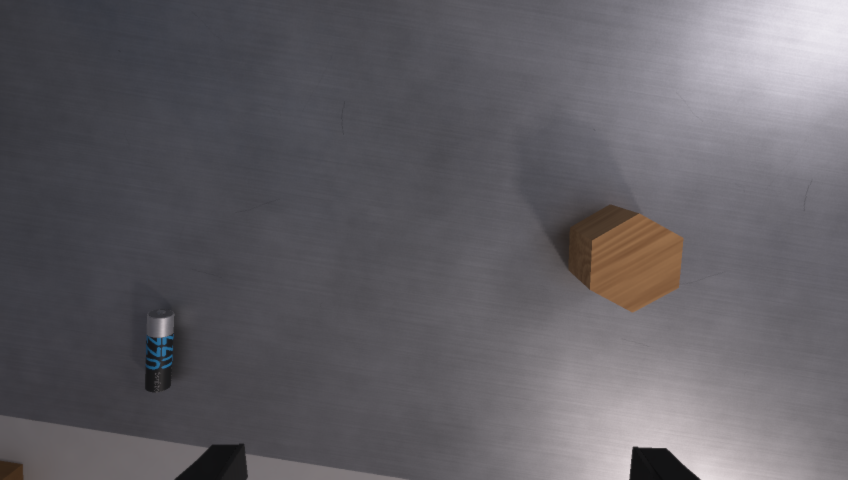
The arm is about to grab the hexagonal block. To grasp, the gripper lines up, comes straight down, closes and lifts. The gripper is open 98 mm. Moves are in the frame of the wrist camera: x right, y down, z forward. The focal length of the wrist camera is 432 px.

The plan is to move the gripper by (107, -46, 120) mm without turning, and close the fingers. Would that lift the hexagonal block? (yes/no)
yes

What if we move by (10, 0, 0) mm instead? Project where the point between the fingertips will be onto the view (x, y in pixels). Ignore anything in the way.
(473, 461)

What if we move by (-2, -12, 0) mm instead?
(426, 414)
